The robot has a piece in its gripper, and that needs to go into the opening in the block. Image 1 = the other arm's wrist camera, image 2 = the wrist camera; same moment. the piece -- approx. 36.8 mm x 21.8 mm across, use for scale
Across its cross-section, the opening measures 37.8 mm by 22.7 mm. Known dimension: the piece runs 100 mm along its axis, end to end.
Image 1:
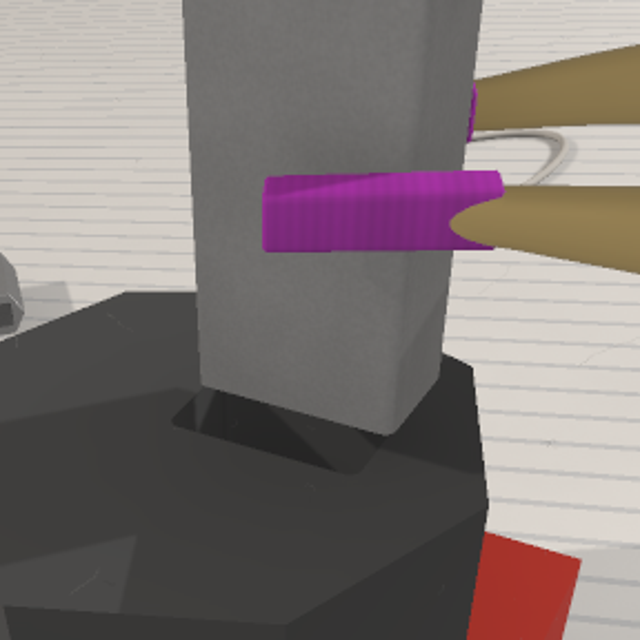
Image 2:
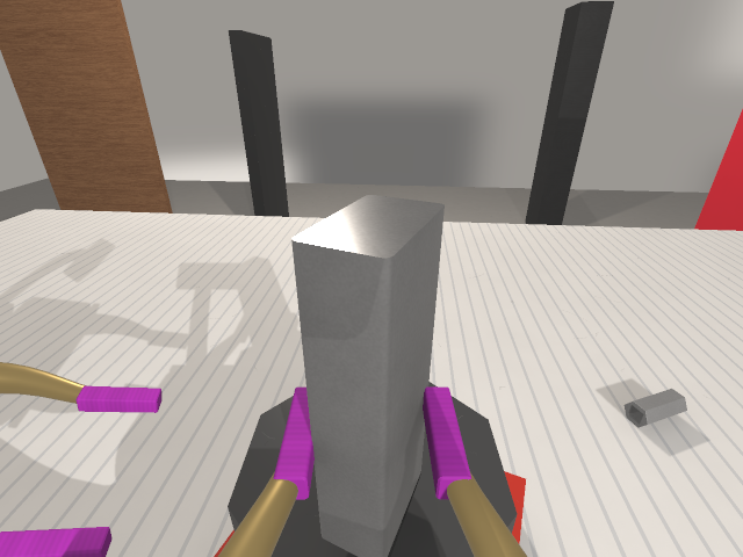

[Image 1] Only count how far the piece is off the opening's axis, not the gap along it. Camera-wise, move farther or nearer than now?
Farther
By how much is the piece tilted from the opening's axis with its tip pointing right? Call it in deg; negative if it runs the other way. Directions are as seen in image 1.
0
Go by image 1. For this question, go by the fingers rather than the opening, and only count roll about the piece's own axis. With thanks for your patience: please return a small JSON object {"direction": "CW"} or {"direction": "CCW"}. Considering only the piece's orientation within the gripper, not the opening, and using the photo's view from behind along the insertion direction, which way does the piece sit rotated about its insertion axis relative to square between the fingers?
{"direction": "CW"}
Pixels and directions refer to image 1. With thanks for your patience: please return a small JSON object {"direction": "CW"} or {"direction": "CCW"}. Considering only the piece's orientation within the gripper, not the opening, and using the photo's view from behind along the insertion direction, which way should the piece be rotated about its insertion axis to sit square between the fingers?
{"direction": "CCW"}
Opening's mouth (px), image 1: (285, 417)
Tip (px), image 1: (318, 378)
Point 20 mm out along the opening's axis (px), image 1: (286, 320)
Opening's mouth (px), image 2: (377, 500)
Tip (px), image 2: (374, 499)
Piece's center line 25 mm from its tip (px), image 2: (375, 449)
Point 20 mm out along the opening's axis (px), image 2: (377, 463)
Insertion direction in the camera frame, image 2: [0.00, 0.89, 0.46]
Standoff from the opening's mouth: 8.9 mm
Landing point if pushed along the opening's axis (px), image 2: (374, 515)
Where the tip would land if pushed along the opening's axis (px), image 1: (316, 420)
